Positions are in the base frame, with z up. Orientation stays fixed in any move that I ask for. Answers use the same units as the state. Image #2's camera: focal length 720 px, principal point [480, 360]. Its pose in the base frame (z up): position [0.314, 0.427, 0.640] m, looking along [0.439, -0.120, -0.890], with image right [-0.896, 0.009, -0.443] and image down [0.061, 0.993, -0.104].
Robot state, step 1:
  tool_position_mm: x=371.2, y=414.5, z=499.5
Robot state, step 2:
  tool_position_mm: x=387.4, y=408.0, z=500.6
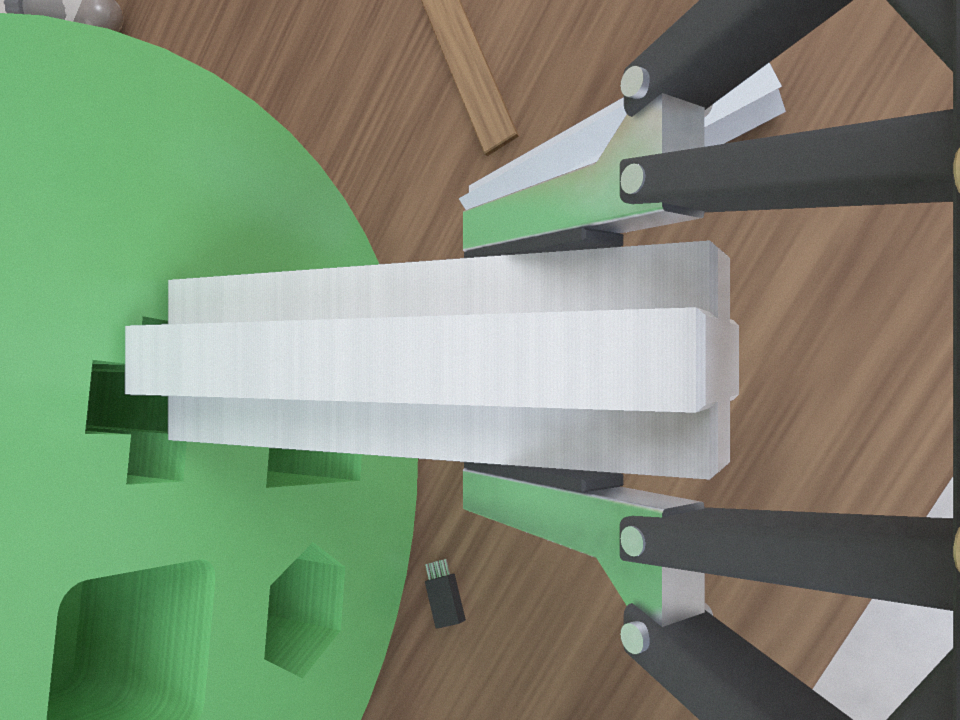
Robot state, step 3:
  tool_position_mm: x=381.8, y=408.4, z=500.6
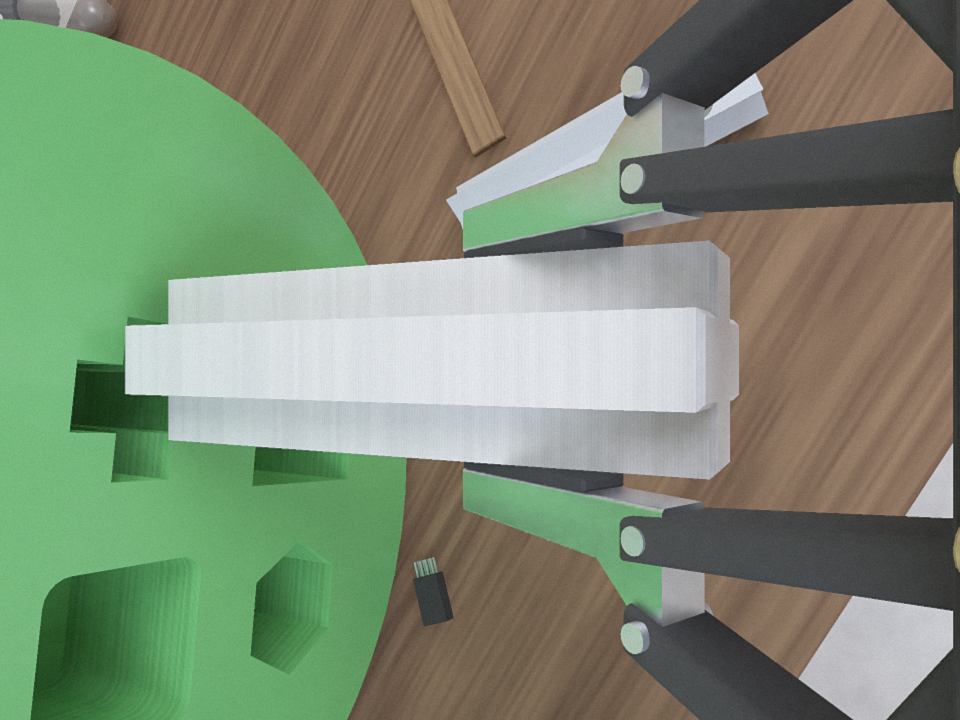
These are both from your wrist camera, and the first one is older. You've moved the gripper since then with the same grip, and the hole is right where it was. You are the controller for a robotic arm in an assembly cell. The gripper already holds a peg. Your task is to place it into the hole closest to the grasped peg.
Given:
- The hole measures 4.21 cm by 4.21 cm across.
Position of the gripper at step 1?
x=371.2, y=414.5, z=499.5
